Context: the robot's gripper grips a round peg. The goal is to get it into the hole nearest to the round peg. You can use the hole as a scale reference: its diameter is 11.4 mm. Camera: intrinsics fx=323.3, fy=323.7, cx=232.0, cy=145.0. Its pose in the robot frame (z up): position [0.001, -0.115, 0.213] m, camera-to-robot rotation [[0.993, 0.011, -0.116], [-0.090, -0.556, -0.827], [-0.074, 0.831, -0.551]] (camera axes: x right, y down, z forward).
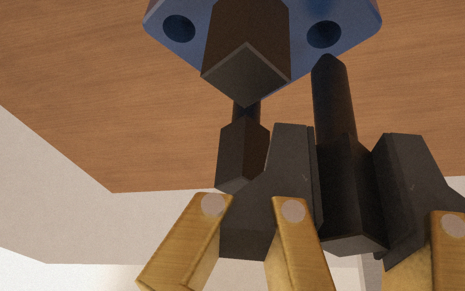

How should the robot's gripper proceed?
It's lined up and straight, so slide it straight in.
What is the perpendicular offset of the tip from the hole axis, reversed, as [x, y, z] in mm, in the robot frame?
[0.0, 0.1, 0.0]
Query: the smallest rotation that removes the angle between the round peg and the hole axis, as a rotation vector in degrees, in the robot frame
[0, 0, 0]
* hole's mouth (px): x=323, y=35
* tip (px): x=326, y=58
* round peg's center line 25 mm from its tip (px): x=334, y=119
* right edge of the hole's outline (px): x=341, y=31
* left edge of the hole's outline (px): x=306, y=38
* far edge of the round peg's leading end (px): x=327, y=63
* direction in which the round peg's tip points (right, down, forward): [0.08, -0.83, 0.55]
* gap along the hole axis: 11.4 mm
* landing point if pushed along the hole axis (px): x=323, y=35
